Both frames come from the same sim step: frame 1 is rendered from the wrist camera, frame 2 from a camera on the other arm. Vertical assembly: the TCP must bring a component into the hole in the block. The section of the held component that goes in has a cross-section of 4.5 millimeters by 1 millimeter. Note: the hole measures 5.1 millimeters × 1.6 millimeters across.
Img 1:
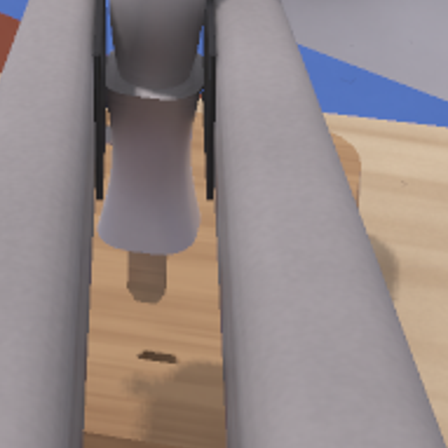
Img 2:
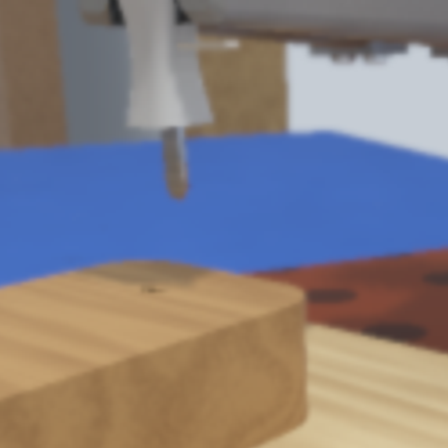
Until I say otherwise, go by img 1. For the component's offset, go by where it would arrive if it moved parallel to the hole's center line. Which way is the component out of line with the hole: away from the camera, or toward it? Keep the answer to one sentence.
It is out of line toward the camera.
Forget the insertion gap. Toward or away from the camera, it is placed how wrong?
Too much toward the camera
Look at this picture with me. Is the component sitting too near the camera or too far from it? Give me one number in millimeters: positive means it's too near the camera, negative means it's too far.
+5.4 mm
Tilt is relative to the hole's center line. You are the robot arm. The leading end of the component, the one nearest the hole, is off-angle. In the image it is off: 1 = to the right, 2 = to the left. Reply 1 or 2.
2
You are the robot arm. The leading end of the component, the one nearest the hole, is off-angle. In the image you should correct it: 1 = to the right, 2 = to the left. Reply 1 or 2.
1
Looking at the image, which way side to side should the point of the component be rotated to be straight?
Right
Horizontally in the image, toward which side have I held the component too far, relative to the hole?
The left.
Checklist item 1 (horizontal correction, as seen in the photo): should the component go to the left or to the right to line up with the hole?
Right
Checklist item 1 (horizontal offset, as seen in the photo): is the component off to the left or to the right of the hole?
Left
